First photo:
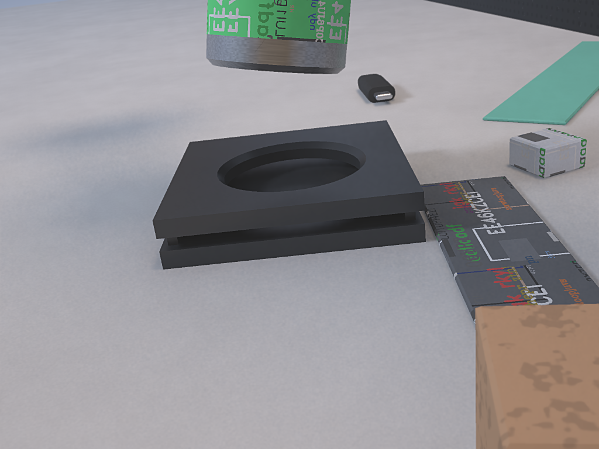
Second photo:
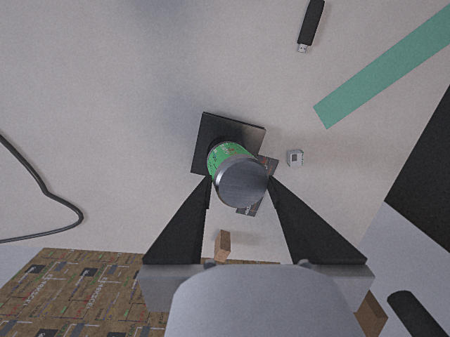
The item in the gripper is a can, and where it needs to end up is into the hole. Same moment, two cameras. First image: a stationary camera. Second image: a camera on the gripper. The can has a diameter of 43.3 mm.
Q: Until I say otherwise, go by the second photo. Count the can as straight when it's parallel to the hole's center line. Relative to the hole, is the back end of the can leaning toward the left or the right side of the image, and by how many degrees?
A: Toward the right side, 12 degrees
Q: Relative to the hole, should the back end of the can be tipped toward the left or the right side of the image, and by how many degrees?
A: Toward the left side, 12 degrees
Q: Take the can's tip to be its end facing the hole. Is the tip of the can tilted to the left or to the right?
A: The tip is tilted to the left.
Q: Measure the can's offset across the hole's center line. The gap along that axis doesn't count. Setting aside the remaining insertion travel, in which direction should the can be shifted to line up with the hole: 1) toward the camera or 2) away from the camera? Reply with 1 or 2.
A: 2
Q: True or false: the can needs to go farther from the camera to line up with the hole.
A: True
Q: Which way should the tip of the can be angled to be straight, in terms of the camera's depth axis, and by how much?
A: Toward the camera, 5°
